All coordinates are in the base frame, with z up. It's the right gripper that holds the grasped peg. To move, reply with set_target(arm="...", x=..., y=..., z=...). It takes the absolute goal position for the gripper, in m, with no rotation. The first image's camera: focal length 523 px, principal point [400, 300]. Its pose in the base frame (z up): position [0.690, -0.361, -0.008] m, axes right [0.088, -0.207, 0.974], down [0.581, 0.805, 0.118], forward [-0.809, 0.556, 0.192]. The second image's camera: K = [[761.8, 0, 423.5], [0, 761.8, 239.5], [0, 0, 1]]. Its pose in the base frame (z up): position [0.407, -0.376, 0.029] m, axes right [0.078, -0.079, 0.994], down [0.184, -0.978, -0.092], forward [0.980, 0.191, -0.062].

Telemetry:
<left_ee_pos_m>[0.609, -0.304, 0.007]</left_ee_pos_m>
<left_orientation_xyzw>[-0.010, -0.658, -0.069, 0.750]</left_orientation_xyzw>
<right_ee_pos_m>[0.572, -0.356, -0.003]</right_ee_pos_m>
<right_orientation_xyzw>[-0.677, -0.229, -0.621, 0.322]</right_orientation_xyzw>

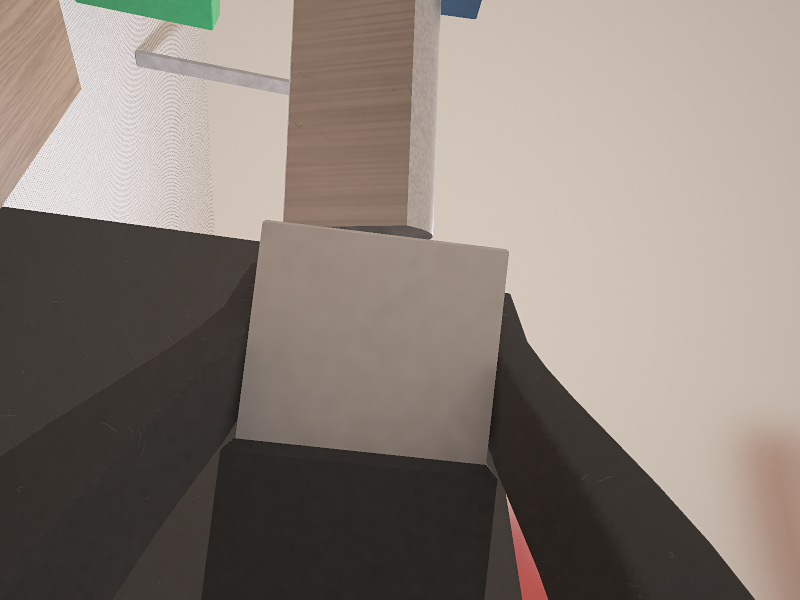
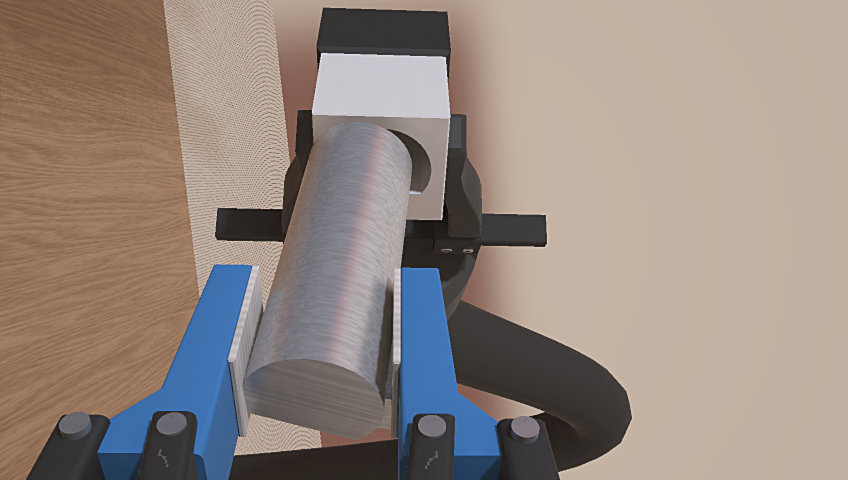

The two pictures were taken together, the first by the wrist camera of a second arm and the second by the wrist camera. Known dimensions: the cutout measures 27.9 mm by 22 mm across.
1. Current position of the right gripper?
[0.572, -0.356, -0.003]
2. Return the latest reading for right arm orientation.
[-0.677, -0.229, -0.621, 0.322]
